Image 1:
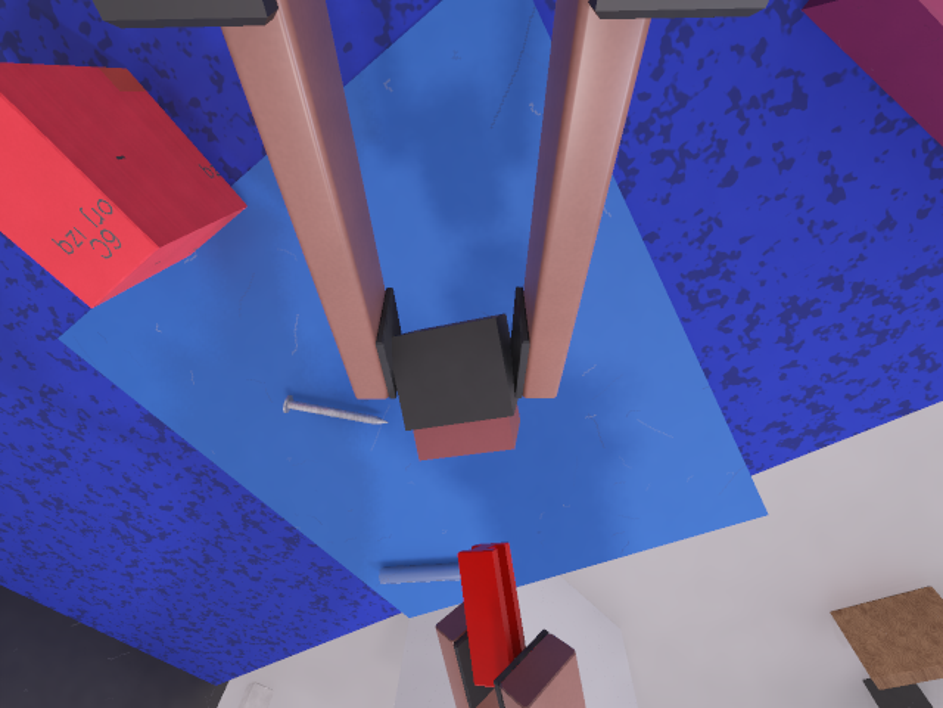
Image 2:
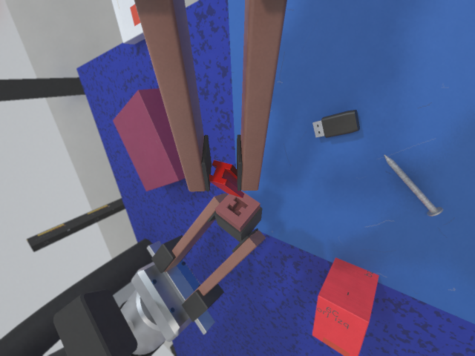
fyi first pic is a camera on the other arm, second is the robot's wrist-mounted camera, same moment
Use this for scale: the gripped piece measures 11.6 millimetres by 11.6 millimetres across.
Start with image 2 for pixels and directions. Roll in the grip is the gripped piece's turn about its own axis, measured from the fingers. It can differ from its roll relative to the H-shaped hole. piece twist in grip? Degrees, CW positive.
+22°
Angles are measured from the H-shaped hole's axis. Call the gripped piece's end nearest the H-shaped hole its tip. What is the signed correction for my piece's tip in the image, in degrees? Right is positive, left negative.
-16°
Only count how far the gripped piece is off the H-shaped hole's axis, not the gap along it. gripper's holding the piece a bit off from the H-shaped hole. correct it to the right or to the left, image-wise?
to the left
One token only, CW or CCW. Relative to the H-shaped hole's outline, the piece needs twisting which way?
CW
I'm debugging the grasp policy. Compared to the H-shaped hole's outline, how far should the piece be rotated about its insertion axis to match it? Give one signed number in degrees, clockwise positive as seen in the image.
16°
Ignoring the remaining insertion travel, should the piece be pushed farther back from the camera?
Yes.
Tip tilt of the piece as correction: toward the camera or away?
As correction, the tip should be tilted 14° toward the camera.
